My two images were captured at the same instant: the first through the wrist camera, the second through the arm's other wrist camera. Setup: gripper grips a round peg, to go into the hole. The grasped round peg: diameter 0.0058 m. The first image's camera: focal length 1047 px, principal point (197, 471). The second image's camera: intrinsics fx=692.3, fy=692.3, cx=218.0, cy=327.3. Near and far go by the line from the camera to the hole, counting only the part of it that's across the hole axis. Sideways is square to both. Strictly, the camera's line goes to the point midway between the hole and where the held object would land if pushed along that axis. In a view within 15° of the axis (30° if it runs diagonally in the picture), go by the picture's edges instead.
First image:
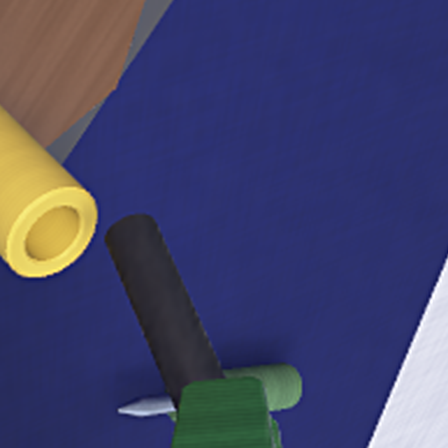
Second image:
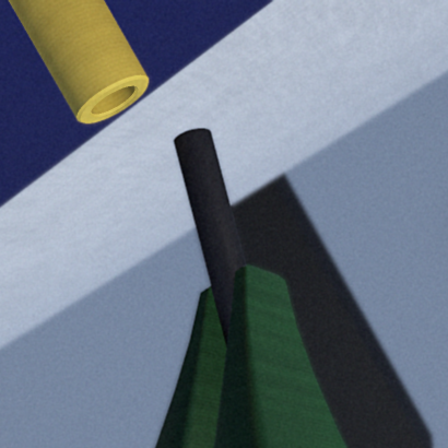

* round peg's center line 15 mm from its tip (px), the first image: (181, 349)
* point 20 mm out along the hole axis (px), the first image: (160, 346)
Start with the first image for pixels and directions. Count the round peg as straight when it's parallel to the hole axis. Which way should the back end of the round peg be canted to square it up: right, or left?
It should be canted right.
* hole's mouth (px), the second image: (114, 101)
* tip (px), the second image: (192, 137)
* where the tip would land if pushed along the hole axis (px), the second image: (157, 76)
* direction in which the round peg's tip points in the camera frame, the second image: [-0.25, -0.96, 0.11]
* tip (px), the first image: (130, 232)
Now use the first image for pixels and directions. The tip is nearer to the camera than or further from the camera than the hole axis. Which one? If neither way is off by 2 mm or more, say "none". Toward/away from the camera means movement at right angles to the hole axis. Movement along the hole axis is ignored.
nearer
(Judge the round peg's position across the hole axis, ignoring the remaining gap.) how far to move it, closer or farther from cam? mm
farther, 4.1 mm
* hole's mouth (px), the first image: (54, 235)
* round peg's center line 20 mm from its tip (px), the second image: (226, 266)
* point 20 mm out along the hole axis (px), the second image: (182, 221)
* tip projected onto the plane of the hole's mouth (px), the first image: (76, 178)
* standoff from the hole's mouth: 1.02 cm
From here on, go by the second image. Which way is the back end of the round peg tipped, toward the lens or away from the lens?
Toward the lens
